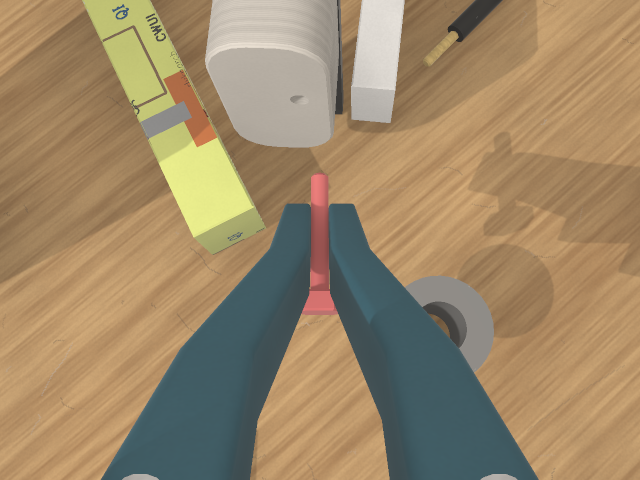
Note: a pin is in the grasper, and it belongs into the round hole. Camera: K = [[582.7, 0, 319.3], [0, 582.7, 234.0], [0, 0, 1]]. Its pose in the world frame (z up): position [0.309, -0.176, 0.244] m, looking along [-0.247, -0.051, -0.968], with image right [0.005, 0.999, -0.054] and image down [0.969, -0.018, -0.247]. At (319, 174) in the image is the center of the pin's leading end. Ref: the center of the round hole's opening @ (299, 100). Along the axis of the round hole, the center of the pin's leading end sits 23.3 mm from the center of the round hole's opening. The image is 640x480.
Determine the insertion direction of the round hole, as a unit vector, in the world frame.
[-1.00, 0.07, 0.00]
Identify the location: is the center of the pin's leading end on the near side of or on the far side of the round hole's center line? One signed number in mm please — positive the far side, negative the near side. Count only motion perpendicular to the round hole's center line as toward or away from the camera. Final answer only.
-5.4
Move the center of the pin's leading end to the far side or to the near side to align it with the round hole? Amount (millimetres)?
5.4 mm to the far side
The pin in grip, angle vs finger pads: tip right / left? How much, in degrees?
0°
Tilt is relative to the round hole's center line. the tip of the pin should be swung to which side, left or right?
right
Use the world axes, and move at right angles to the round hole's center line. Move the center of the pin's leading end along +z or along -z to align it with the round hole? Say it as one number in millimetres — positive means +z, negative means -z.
-4.7
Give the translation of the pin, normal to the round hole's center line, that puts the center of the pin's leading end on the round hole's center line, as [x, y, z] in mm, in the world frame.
[-0.5, -7.3, -4.7]
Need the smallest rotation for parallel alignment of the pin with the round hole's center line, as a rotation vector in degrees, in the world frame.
[0, 0, -4]
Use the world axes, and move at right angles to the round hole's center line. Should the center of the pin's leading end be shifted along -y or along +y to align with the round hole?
-y
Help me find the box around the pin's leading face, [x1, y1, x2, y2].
[314, 172, 325, 176]
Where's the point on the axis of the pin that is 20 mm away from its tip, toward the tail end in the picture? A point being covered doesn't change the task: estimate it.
(319, 250)
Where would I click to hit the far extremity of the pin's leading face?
(319, 176)
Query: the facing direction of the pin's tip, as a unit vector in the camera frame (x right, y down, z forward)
[0.00, -0.97, 0.24]
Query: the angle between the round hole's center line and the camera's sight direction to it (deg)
63
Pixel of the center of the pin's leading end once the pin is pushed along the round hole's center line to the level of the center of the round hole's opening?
(325, 92)
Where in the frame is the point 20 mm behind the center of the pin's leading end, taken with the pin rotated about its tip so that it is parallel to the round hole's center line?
(314, 250)
